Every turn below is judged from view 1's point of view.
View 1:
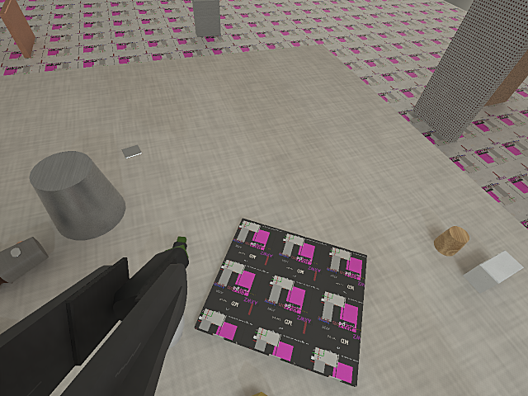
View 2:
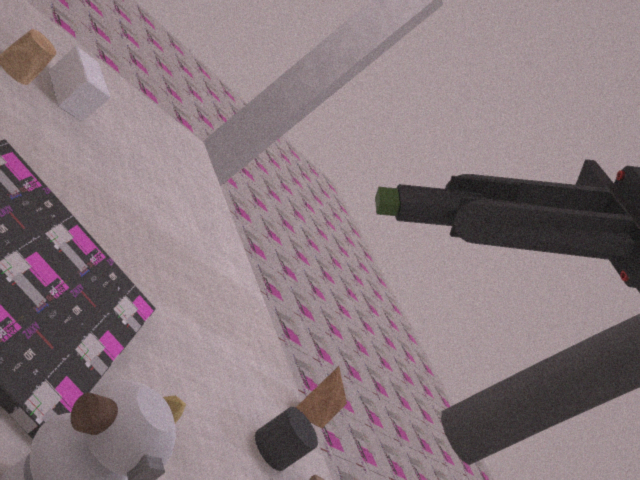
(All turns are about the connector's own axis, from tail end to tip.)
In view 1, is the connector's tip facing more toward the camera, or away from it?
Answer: Away

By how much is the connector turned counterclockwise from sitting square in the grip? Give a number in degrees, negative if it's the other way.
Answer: 17
